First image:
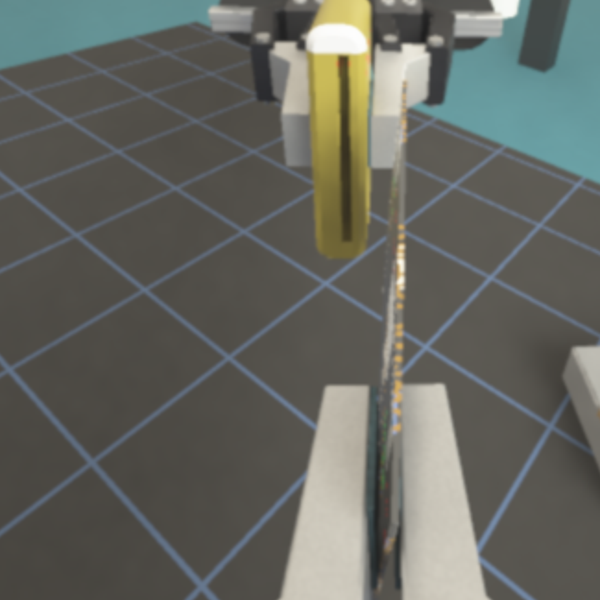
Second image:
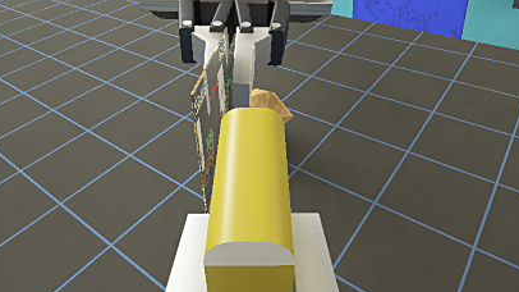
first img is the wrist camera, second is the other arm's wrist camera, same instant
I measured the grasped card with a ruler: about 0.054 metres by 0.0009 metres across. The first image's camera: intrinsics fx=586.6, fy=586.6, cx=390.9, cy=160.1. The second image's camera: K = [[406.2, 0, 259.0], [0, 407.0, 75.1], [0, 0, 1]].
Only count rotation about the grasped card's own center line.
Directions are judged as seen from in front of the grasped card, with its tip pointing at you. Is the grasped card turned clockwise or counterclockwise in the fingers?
counterclockwise
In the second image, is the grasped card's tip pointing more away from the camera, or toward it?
toward
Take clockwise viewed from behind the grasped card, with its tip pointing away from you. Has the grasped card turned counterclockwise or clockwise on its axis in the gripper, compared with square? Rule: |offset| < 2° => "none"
clockwise
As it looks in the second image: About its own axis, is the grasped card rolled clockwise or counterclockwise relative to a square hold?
counterclockwise
